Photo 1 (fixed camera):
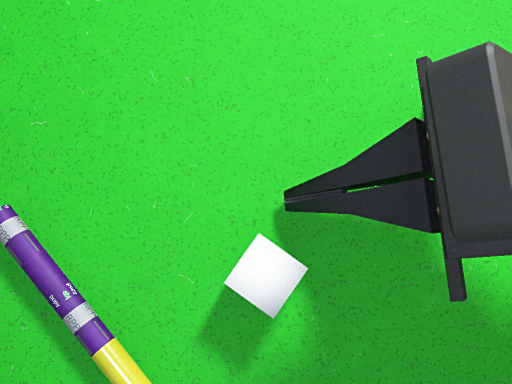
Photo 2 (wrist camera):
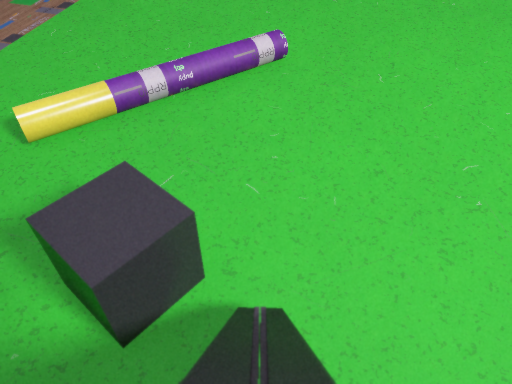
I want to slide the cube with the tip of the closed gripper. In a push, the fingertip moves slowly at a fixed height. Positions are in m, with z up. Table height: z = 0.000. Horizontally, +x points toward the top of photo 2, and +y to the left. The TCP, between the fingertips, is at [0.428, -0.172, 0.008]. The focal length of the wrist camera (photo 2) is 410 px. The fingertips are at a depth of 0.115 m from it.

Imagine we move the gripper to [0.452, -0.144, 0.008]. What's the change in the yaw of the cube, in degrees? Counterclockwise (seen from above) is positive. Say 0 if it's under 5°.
28

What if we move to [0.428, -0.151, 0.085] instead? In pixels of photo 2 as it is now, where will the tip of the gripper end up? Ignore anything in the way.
[126, 65]
